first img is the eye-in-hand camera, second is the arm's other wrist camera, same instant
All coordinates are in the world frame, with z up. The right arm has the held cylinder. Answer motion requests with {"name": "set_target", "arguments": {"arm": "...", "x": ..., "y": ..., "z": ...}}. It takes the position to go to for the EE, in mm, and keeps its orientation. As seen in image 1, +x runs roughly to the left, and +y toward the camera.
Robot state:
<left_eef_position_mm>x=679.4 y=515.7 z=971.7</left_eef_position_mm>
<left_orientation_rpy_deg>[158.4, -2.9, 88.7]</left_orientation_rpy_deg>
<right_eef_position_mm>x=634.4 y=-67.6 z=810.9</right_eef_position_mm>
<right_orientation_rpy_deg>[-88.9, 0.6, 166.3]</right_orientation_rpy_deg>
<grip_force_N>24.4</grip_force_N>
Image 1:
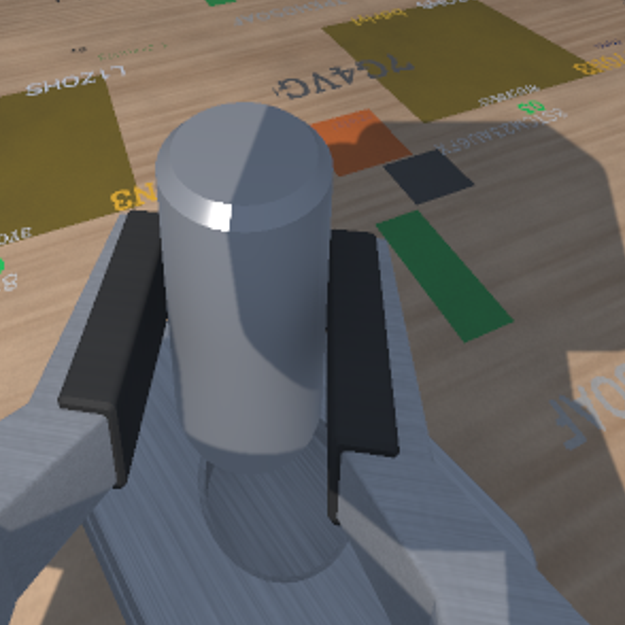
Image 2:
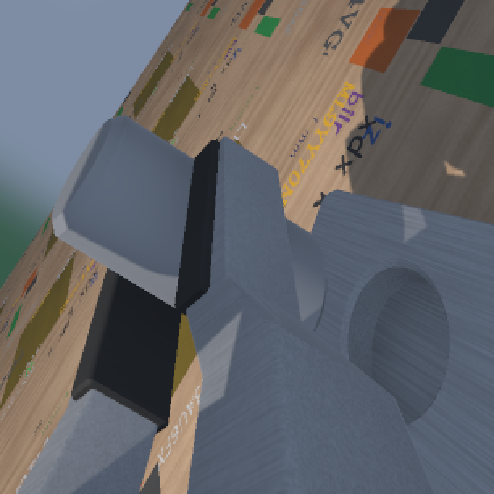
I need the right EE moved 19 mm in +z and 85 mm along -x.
{"name": "set_target", "arguments": {"arm": "right", "x": 549.4, "y": -67.6, "z": 829.9}}

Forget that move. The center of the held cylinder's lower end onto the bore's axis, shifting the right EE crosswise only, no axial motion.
{"name": "set_target", "arguments": {"arm": "right", "x": 629.7, "y": -67.1, "z": 810.9}}

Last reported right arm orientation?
[-88.9, 0.6, 166.3]
